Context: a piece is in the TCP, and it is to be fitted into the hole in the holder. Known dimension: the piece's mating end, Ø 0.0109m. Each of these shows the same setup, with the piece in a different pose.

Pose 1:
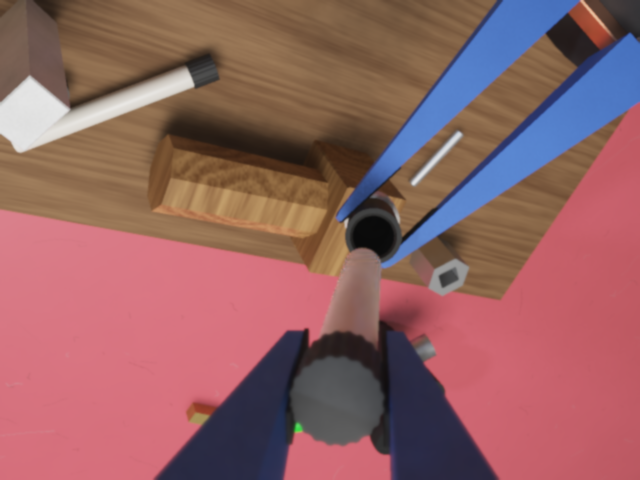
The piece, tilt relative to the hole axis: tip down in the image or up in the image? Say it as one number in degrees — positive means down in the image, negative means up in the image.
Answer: -1
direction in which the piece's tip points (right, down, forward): [0.10, -0.15, 0.98]

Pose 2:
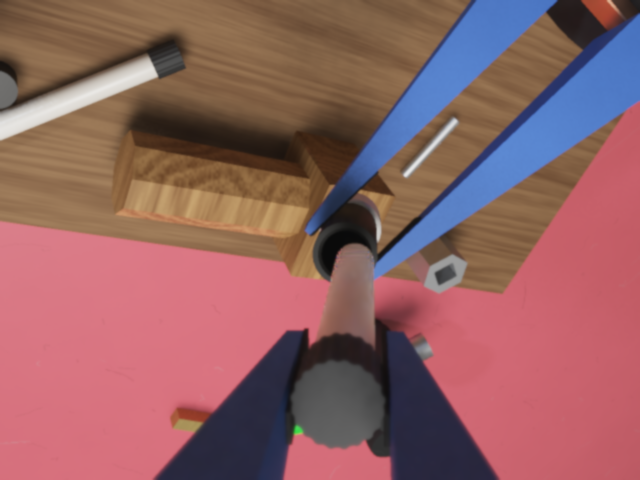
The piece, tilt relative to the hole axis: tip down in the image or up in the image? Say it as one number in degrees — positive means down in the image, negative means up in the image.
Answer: 0
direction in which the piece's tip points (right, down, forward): [0.07, -0.17, 0.98]

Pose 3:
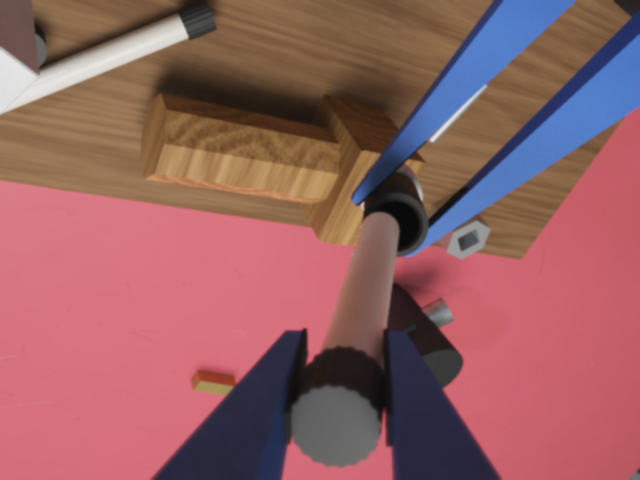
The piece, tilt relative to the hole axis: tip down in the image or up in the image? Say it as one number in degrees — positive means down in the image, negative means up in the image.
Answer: -4
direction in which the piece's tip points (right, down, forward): [0.15, -0.29, 0.94]

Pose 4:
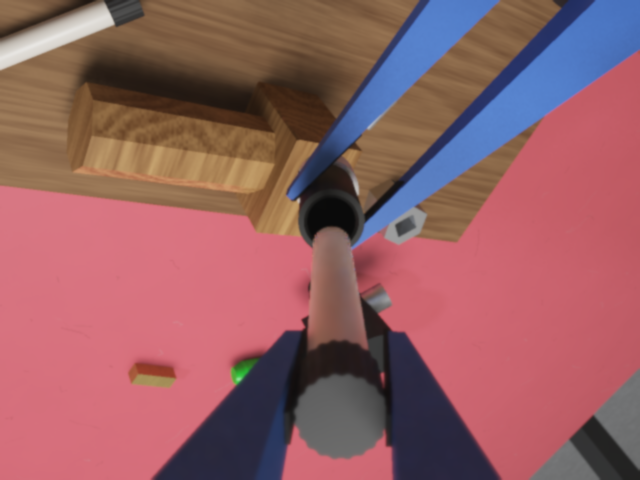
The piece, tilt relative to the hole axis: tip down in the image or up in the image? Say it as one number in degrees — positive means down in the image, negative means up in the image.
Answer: +1
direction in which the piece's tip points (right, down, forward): [0.00, -0.24, 0.97]

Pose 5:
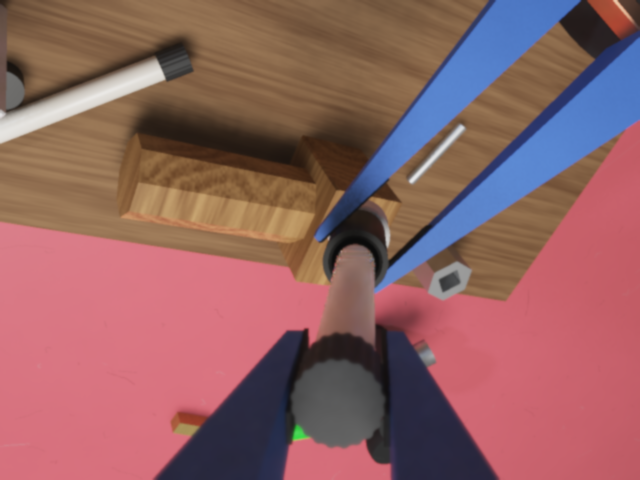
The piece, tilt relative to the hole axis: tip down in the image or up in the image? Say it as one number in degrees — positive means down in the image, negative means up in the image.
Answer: 0
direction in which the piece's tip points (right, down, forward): [0.07, -0.17, 0.98]

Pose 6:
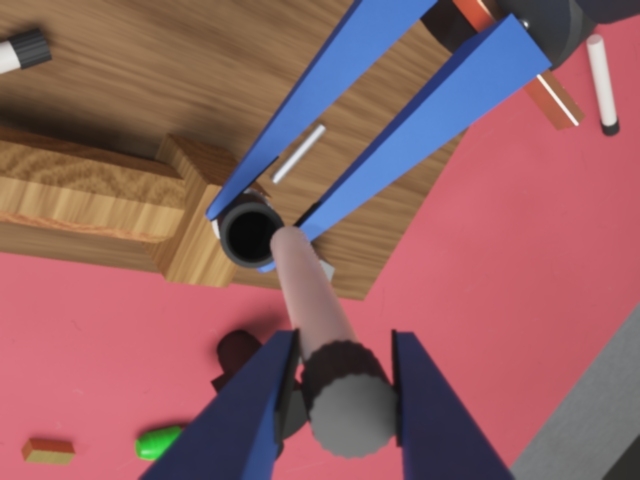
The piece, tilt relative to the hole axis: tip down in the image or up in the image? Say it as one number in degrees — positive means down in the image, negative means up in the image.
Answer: -7
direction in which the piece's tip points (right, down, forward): [-0.14, -0.24, 0.96]

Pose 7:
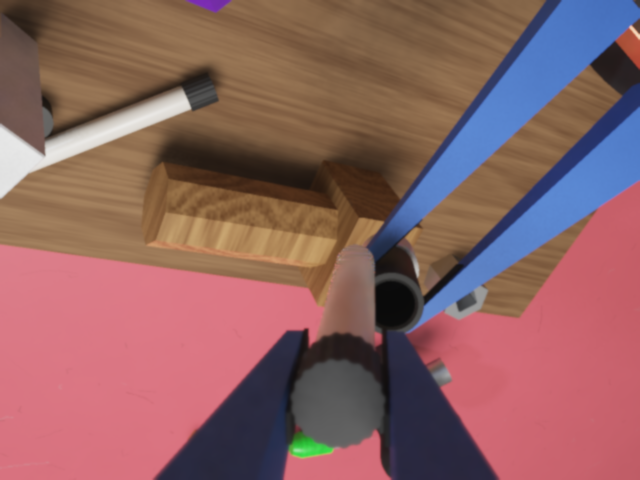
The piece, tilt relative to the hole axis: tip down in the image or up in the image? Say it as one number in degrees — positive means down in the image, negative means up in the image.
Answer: 0
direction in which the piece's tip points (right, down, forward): [0.07, -0.17, 0.98]

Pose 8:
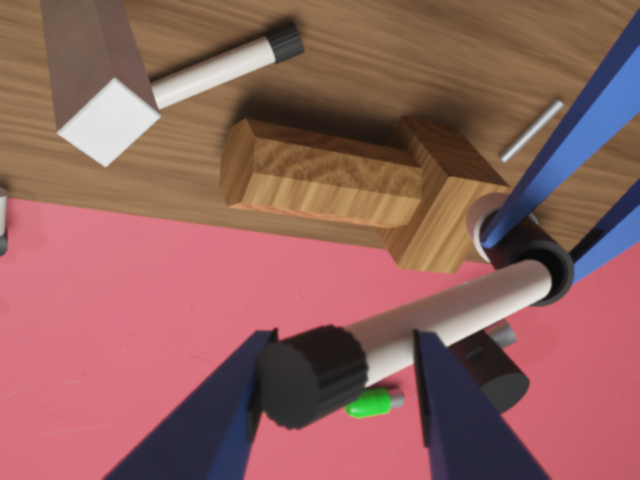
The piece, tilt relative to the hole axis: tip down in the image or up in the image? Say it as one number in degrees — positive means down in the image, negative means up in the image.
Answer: +4
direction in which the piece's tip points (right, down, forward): [0.61, -0.11, 0.79]
